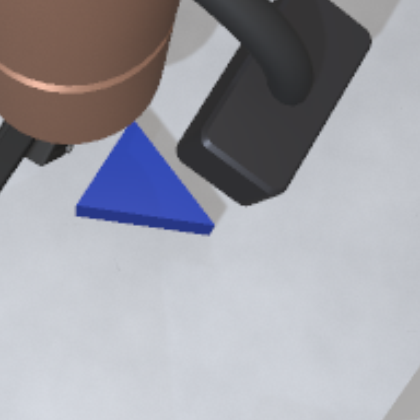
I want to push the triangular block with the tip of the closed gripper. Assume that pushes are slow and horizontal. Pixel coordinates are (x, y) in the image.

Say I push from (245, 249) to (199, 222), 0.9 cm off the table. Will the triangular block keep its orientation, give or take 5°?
Yes
